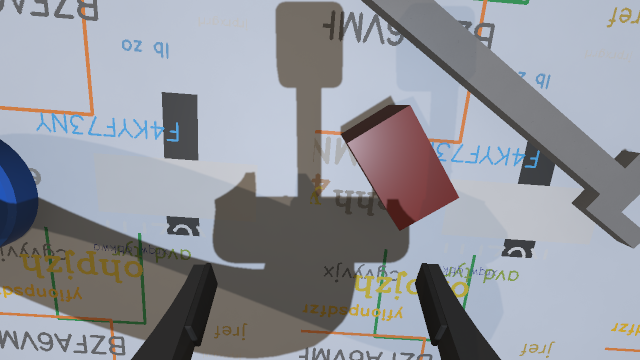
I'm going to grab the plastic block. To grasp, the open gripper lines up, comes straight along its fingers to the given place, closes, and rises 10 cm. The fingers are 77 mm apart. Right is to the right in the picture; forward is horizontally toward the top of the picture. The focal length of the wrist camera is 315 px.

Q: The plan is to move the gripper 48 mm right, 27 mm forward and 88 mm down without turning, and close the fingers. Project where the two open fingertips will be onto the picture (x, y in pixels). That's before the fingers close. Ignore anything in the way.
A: (331, 162) and (453, 162)

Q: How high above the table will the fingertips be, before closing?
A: 25 mm

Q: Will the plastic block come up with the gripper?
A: Yes
